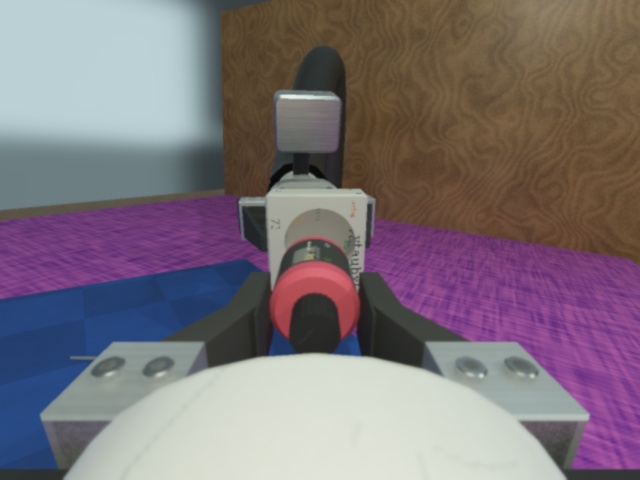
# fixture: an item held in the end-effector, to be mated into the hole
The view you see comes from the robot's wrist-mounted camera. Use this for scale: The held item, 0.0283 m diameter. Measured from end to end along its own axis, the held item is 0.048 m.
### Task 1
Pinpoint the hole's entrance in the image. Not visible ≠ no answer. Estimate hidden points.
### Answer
(319, 243)

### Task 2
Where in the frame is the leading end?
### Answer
(314, 267)

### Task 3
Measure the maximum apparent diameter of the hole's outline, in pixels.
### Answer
71

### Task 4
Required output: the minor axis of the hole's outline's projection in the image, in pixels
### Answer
67

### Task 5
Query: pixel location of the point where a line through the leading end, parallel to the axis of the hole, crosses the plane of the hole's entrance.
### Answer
(314, 247)

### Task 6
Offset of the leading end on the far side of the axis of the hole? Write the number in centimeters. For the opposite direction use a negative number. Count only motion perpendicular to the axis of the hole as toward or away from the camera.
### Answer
0.17
